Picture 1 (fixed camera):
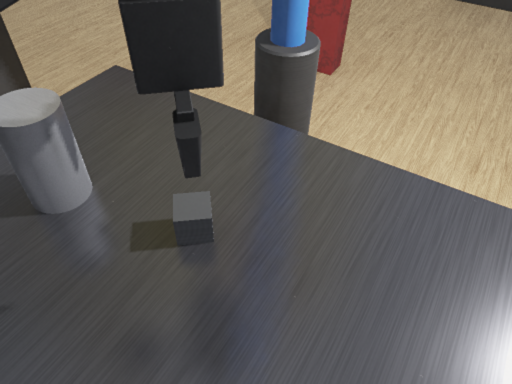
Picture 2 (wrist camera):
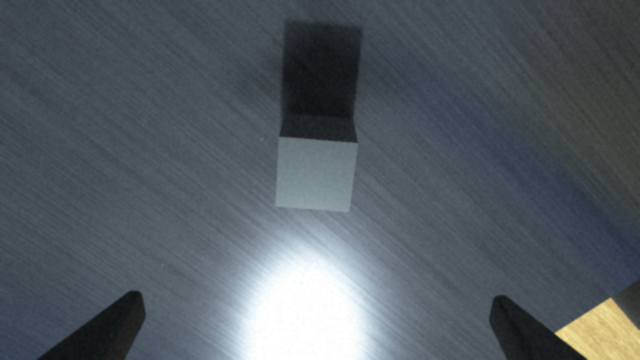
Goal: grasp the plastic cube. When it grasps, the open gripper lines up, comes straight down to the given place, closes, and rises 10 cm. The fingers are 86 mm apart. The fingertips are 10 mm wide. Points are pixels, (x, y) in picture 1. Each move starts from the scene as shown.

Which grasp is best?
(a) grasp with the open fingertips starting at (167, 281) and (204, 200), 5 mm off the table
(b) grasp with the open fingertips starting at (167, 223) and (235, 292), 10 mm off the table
(a)

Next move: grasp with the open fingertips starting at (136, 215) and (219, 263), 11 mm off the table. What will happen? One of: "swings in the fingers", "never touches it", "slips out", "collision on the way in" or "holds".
slips out

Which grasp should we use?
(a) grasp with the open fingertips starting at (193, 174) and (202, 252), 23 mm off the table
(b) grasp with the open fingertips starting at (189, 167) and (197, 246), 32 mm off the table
(a)

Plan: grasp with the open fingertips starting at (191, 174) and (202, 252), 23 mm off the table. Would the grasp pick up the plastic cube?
Yes.

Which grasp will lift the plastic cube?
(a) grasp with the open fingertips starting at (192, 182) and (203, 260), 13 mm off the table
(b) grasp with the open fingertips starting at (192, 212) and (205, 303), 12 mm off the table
(a)

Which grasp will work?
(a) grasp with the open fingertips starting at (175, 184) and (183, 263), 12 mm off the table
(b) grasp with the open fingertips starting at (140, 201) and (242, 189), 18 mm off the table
(a)

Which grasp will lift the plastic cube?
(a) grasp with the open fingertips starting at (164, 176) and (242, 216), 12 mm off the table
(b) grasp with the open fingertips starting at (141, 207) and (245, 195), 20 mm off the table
(b)
